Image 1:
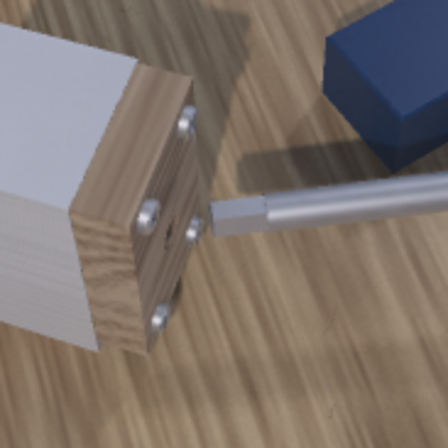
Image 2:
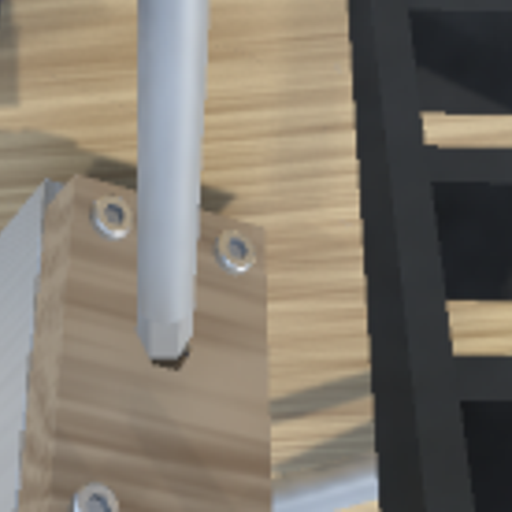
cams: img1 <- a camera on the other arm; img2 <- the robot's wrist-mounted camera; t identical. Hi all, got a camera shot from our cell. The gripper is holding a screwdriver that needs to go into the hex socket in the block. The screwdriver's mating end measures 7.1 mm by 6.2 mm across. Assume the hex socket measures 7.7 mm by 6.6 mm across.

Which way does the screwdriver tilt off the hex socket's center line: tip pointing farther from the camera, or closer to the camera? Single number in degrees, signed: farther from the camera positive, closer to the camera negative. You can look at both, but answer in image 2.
+18

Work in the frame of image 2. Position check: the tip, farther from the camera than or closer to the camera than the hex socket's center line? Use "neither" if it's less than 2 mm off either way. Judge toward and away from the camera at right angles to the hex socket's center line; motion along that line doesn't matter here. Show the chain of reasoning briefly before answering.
Image 2: tip at [164, 335], hex socket at [166, 342]
Image 1: tip at [210, 220], hex socket at [171, 233]
Let g be the gap along the axis, d the offset away from image 2's camera, and s the offset downward in image 2
s ≈ -0.8 mm
In image 2 it looks 0.4 mm out along the axis: 0.59 g + 0.81 d = 0.4
In image 1 it looks 6.0 mm out along the axis: 0.98 g + 0.07 d - 0.19 s = 6.0
Solving: g = 6.3 mm, d = -4.1 mm
Answer: closer

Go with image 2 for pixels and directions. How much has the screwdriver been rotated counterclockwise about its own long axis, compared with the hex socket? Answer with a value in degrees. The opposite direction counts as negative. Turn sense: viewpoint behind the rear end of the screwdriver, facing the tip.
0

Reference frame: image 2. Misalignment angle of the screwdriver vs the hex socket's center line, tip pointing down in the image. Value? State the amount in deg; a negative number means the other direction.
+19
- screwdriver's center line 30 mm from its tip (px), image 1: [377, 199]
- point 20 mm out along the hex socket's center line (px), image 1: [278, 264]
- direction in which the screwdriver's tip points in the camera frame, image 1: [-0.99, 0.12, -0.02]
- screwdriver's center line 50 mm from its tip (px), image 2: [171, 108]
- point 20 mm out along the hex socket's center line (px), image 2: [238, 272]
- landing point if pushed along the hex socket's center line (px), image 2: [142, 356]
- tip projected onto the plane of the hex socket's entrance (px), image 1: [176, 210]
